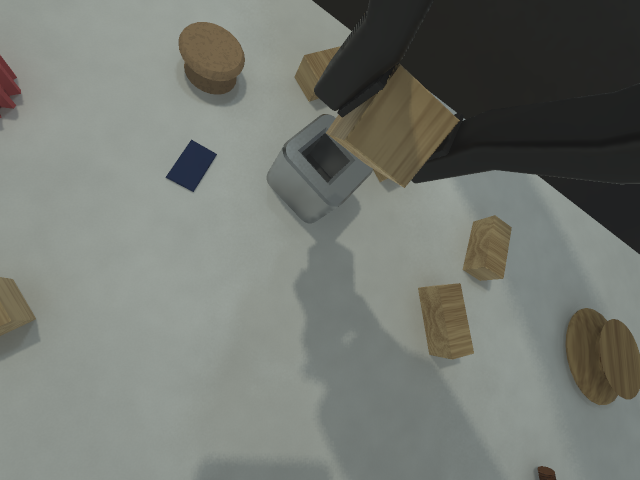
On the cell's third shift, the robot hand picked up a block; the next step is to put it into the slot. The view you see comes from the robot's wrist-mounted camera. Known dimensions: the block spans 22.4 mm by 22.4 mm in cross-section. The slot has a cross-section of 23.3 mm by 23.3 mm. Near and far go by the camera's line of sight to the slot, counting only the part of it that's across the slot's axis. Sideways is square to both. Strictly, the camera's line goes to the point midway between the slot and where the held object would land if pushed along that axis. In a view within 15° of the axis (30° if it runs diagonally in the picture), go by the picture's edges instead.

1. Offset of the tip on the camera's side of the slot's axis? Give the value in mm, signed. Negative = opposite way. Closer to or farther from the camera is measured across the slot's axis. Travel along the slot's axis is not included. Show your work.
Tip at (361, 126), slot at (327, 155)
Gap along the axis ≈ 50.5 mm
Pushed straight in, it lands at (316, 174)
Its miss has a component of 21.2 px towards the camera
Scale that way ≈ 1.38 px/mm
Offset = 21.2 / 1.38 = 15.4 mm
Final answer: 15.4
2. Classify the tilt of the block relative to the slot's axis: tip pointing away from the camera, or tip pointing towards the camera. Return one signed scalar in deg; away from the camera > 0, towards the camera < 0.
38
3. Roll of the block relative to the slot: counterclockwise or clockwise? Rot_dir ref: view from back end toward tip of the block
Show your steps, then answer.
Across its tip, its midline runs from (345, 148) to (378, 103)
Matched to the slot, that would run from (341, 144) to (382, 109)
So it's rolled about 15° counterclockwise
Final answer: Counterclockwise
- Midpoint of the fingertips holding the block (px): (378, 126)
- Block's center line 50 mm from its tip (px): (399, 130)
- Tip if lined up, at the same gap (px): (375, 104)
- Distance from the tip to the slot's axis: 15.5 mm
